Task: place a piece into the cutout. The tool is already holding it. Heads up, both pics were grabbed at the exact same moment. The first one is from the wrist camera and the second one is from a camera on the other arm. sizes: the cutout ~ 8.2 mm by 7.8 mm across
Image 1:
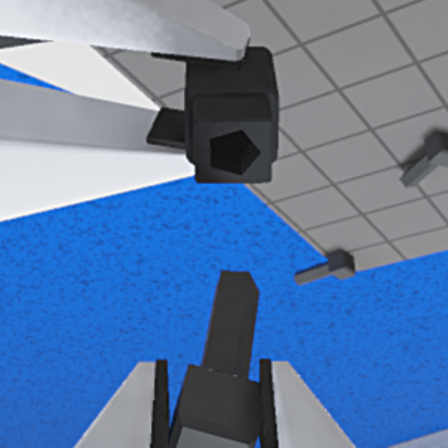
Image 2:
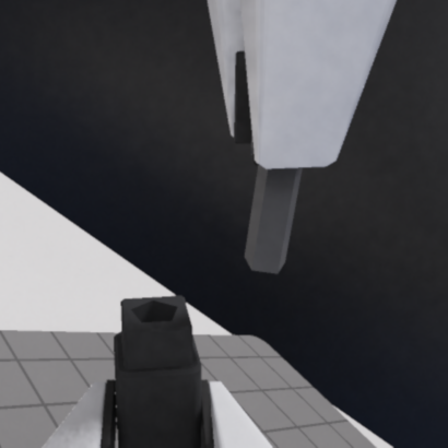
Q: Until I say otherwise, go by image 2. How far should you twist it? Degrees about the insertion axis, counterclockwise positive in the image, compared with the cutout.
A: +13
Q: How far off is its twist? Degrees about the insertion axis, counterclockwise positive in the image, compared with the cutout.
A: -13
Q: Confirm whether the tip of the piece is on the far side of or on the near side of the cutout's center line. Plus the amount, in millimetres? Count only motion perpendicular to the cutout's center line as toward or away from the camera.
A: 3.6 mm to the far side
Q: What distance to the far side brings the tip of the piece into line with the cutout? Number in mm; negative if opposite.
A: -3.6
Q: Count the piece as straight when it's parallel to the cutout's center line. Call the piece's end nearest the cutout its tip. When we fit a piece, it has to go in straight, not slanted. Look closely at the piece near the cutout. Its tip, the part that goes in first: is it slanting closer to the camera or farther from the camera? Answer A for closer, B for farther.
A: B
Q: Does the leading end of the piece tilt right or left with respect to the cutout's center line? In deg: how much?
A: 6 deg left
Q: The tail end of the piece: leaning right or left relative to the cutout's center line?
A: Right
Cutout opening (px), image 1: (233, 152)
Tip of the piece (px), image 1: (236, 285)
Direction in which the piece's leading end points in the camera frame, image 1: [0.16, -0.52, 0.84]
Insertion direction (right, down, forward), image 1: [0.02, -0.45, 0.89]
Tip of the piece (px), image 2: (264, 262)
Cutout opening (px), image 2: (155, 311)
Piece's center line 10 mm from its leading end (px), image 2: (273, 210)
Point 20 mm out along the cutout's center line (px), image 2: (152, 201)
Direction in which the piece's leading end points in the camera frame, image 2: [-0.07, 0.90, 0.42]
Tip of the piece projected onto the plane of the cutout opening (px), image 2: (263, 304)
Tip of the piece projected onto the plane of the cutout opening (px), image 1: (235, 253)
